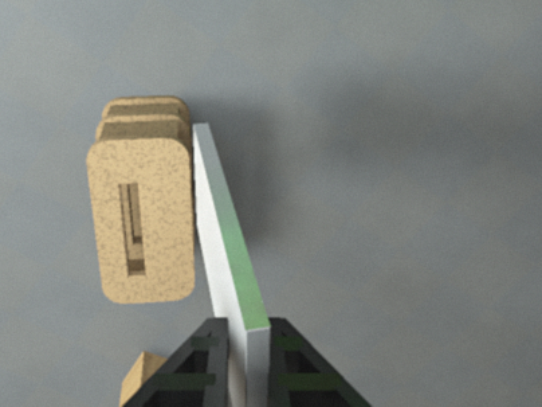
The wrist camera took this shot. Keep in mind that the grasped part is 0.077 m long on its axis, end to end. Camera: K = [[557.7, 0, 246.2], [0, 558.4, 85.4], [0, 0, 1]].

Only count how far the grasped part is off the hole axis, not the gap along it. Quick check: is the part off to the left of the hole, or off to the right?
It's off to the right.

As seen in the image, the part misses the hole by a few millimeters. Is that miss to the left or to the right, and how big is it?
To the right, 19.8 mm

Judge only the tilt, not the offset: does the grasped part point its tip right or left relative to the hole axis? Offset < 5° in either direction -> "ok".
Left

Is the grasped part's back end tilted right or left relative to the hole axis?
Right
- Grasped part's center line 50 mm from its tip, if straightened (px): (205, 297)
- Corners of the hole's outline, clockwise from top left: (119, 184), (137, 184), (145, 275), (129, 276)
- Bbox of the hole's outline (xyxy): [119, 184, 145, 276]
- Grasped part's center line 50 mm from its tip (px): (231, 295)
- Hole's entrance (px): (133, 232)

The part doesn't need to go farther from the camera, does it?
Yes, it does.

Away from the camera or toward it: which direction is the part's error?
Toward the camera.
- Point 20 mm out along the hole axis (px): (126, 274)
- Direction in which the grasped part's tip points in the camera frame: [-0.20, -0.38, 0.91]
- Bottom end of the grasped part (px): (202, 175)
